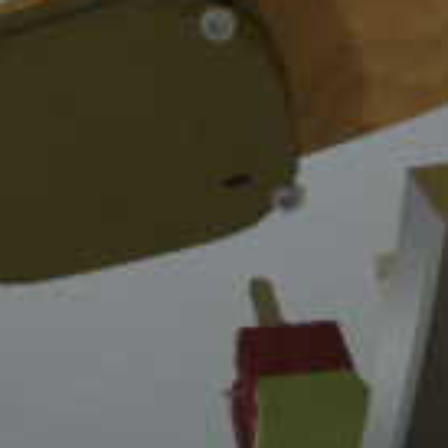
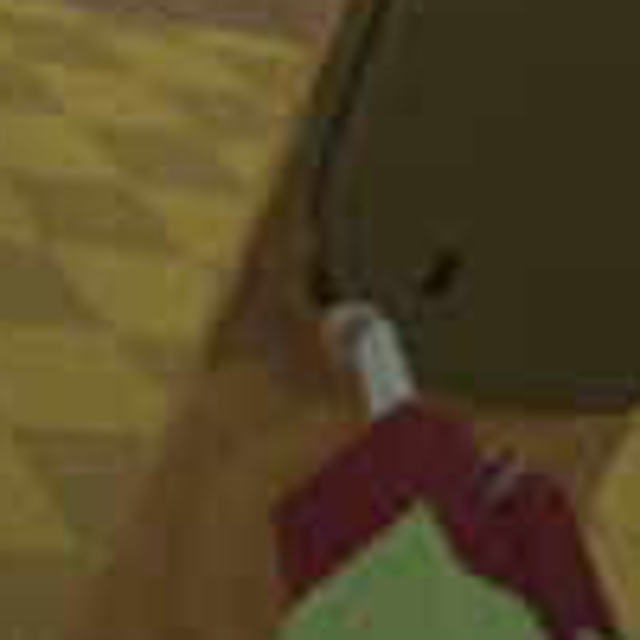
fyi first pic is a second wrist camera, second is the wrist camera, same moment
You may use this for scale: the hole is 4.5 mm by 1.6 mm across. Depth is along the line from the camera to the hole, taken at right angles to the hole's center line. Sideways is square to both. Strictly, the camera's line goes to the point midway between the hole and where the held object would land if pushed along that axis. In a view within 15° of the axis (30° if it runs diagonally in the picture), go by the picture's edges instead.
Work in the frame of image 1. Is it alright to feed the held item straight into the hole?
No. Swing the held item's tail end 7.2 deg left and 3.4 deg away from the camera, pivoting on its tip. Twist it 21.6 deg counterclockwise, as seen from its tail end. Shift the held item 2.6 mm left and 9.5 mm towards the camera. Then slide it straight in.
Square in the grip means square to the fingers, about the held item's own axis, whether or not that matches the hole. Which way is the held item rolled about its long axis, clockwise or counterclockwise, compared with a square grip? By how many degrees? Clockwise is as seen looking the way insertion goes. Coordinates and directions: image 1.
Unclear from this view: probably between 33.0 deg clockwise and 6.0 deg counterclockwise. I'd look again from closer, or from another side.
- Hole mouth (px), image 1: x=237, y=181
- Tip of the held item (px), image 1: x=257, y=279
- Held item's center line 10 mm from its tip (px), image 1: x=268, y=316
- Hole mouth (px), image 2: x=441, y=275
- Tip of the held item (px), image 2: x=371, y=328
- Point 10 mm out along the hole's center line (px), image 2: x=468, y=324
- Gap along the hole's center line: 15.1 mm
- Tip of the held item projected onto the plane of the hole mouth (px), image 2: x=338, y=251
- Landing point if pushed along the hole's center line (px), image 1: x=255, y=224
